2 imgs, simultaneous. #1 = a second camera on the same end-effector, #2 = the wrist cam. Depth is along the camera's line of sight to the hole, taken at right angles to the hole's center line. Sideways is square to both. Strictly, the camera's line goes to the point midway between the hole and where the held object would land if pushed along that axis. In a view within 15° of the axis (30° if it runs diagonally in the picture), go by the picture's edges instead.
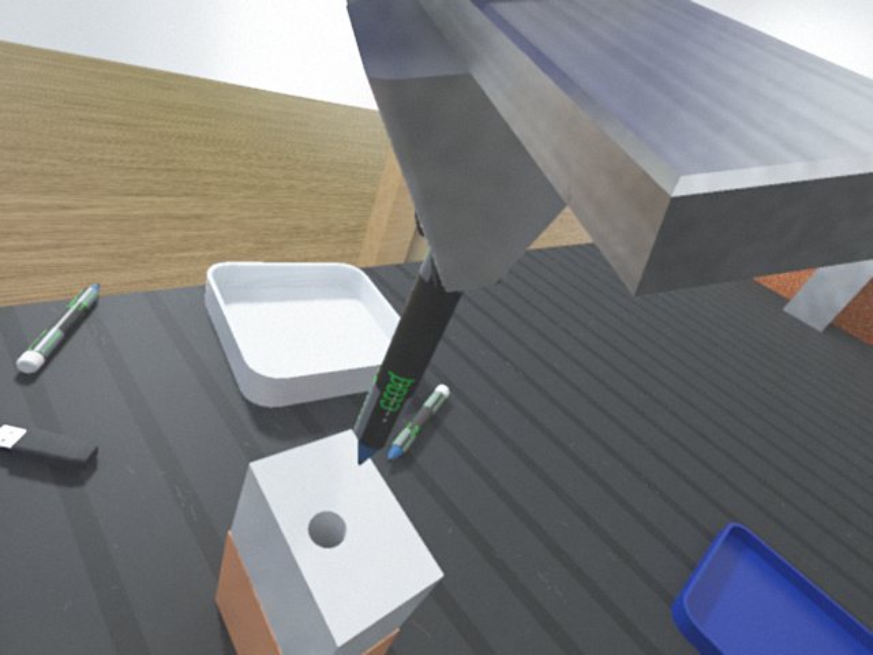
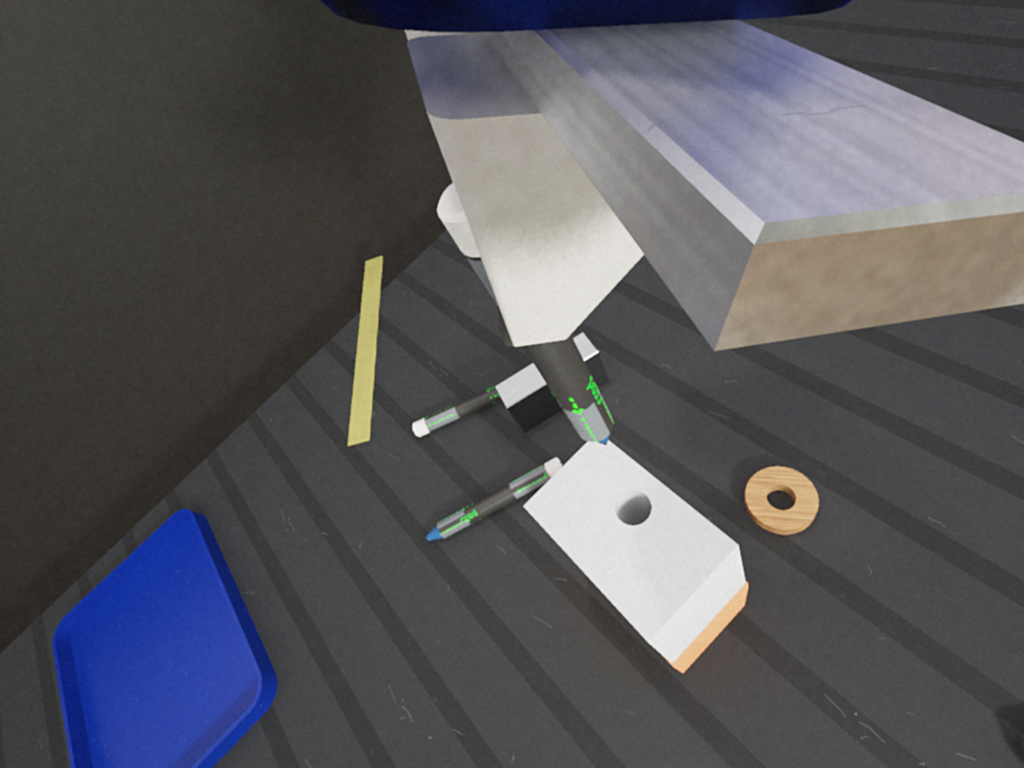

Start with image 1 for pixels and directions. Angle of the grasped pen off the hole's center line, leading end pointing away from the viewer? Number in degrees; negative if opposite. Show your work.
If it were straight, the grasped pen would be seen about 38° from end-on
It's seen about 41° from end-on
Its tail end leans 41 - 38 = 3° away from the viewer, so its leading end points toward the viewer
Answer: -3
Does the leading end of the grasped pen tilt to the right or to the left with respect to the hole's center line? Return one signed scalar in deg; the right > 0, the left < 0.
2
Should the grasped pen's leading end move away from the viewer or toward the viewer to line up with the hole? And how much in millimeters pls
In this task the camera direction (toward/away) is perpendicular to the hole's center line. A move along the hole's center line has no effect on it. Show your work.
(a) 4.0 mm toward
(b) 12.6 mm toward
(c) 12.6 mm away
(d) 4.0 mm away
Image 1: leading end at [359, 464], hole at [327, 529]
Image 2: leading end at [605, 443], hole at [633, 507]
Let g be the gap along the axis, d the offset away from image 1's camera, and s the offset to the right in image 1
s ≈ -0.2 mm
In image 1 it looks 18.6 mm out along the axis: 0.51 g + 0.86 d = 18.6
In image 2 it looks 20.2 mm out along the axis: 0.4 g - 0.75 d + 0.53 s = 20.2
Solving: g = 43.2 mm, d = -4.0 mm
Answer: d
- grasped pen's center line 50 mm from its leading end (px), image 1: [420, 329]
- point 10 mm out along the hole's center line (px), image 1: [335, 514]
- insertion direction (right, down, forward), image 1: [-0.39, 0.73, 0.56]
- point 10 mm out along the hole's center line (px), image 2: [627, 497]
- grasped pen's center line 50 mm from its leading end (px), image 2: [556, 356]
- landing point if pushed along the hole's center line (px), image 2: [635, 497]
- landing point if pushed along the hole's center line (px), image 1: [322, 539]
